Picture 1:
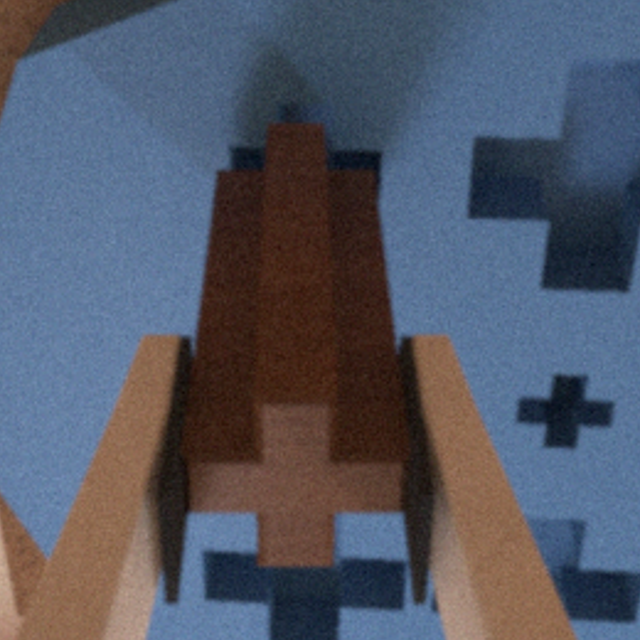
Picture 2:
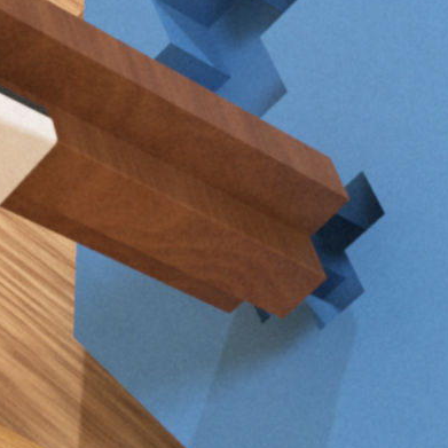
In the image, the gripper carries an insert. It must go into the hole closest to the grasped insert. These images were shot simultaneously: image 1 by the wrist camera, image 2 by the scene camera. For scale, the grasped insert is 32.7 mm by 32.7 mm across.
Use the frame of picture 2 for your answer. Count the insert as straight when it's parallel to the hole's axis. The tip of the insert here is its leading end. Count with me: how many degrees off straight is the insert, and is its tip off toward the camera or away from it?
4 degrees, toward the camera.
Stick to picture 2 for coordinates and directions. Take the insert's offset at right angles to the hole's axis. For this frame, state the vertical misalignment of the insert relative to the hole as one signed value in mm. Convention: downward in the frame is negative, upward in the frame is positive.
-1 mm
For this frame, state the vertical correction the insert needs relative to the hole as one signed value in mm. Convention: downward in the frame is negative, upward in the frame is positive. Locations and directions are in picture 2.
+1 mm
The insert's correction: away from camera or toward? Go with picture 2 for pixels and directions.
Away from the camera.
